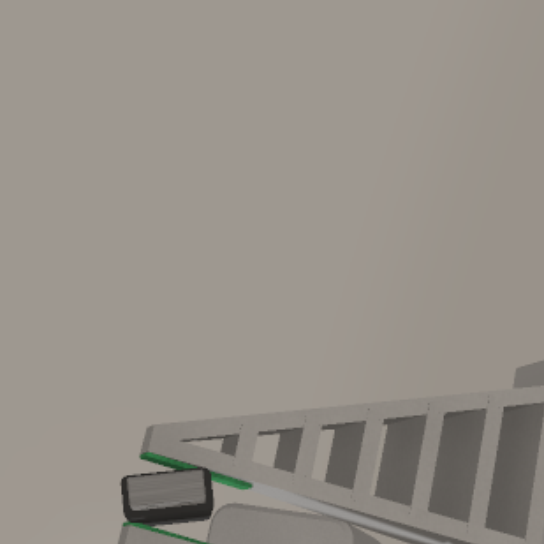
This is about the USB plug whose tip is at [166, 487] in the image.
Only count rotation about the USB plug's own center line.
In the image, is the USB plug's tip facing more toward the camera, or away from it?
toward
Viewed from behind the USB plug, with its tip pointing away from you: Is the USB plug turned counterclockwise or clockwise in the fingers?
clockwise
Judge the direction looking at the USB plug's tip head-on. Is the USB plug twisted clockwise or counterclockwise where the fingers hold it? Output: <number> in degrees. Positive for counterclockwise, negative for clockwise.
20
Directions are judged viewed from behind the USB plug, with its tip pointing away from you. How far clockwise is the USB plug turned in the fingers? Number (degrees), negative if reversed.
20
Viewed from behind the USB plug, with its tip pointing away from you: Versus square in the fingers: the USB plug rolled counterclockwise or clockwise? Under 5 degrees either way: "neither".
clockwise
